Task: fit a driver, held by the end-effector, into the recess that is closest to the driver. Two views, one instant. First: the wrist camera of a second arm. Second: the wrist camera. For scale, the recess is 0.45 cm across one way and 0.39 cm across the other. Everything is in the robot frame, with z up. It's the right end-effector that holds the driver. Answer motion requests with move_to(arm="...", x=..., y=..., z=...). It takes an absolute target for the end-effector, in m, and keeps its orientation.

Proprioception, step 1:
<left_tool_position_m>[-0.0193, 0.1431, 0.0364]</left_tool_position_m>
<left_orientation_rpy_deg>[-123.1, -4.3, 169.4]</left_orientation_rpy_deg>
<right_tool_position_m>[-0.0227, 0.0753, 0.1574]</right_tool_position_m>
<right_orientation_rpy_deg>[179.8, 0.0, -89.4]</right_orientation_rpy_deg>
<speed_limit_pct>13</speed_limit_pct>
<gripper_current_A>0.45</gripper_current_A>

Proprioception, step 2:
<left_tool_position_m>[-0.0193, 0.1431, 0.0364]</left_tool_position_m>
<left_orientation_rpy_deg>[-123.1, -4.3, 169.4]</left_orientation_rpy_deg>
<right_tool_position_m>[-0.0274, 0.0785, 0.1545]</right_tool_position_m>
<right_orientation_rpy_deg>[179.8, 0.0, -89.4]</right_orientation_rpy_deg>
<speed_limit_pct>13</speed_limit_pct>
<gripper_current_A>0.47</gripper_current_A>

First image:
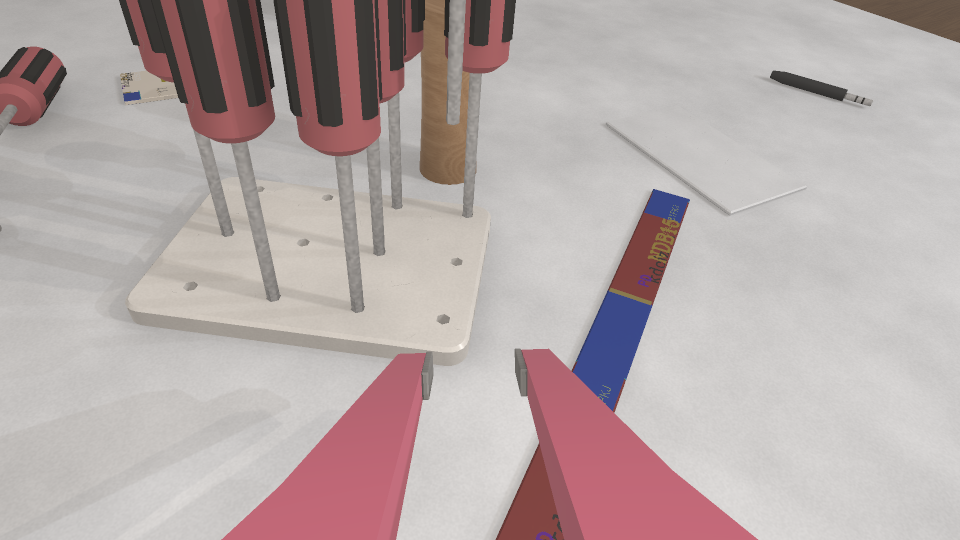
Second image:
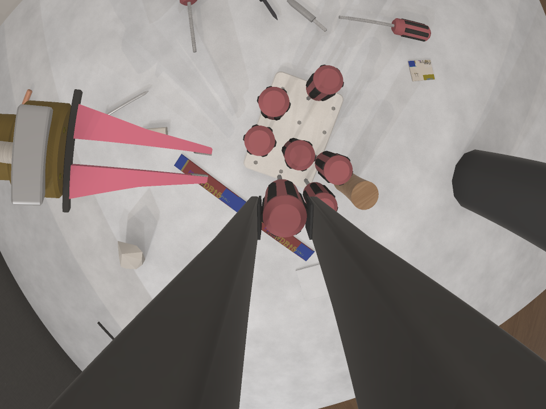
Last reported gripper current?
0.47 A
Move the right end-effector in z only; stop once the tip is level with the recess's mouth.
move_to(arm="right", x=-0.0274, y=0.0785, z=0.1005)
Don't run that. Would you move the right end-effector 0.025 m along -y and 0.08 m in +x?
move_to(arm="right", x=0.0526, y=0.0535, z=0.1545)
